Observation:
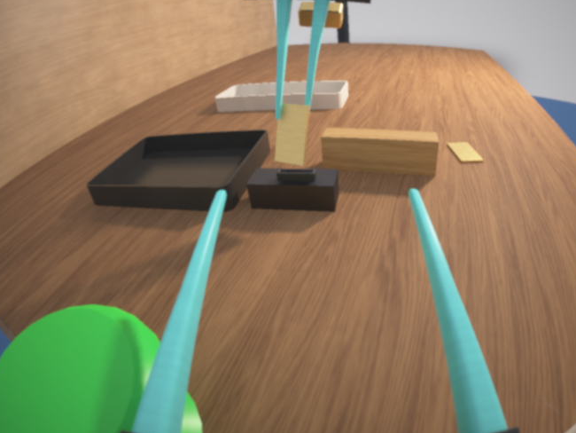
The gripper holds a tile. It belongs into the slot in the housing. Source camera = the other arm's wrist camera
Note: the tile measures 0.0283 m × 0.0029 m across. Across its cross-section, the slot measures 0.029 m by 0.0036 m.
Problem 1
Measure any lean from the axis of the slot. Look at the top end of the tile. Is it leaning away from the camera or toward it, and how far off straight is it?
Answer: Away from the camera, 16 degrees
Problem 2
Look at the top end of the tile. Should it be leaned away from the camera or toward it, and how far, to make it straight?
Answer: Toward the camera, 16 degrees
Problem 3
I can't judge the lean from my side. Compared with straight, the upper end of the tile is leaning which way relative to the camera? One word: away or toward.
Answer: away
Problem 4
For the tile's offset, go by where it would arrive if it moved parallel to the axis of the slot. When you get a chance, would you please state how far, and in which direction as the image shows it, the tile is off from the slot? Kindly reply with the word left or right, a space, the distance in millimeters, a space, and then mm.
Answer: left 4.5 mm
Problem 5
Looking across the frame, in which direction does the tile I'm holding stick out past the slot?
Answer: To the left.
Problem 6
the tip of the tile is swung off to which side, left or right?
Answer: left
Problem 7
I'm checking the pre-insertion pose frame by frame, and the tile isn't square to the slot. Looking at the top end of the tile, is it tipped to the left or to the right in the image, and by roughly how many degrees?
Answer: To the right, about 11°
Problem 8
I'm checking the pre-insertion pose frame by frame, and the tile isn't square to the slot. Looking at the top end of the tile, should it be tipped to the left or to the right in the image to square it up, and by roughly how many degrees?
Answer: To the left, about 11°
